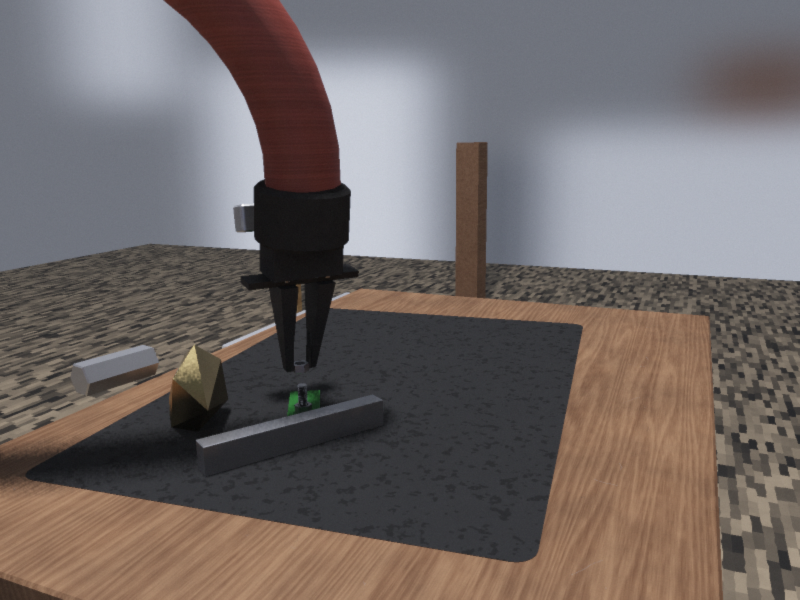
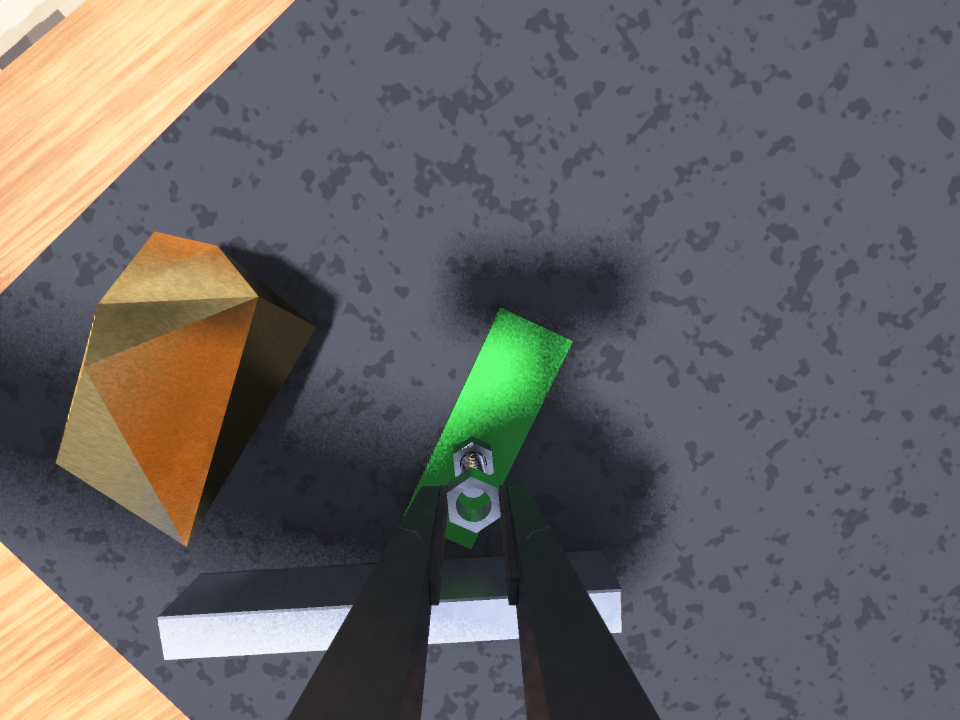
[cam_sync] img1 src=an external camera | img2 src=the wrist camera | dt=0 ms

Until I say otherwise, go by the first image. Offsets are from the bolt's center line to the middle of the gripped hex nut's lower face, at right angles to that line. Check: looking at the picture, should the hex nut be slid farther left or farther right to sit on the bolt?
Farther right

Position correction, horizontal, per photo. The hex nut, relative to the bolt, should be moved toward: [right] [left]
Right

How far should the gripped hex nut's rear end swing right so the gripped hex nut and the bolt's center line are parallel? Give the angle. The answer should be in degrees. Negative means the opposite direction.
0

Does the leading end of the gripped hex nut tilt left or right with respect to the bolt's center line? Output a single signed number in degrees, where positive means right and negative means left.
0

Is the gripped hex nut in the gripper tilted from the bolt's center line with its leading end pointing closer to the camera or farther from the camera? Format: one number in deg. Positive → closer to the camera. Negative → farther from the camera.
0

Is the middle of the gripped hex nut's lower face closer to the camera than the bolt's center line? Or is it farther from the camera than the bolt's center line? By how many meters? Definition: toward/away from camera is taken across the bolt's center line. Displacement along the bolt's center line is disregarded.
0.0028 m farther
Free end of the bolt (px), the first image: [302, 384]
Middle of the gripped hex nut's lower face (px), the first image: [300, 370]
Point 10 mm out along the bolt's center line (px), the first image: [301, 373]
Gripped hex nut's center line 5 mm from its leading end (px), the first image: [299, 365]
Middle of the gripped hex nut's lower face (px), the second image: [473, 493]
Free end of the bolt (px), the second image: [473, 485]
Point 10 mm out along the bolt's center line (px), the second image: [473, 501]
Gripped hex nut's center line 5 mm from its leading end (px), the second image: [473, 501]
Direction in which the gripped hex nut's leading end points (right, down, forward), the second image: [0.00, -0.12, 0.99]
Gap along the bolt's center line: 0.0113 m
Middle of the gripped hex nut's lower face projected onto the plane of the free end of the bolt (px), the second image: [473, 476]
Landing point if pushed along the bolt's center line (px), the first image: [300, 383]
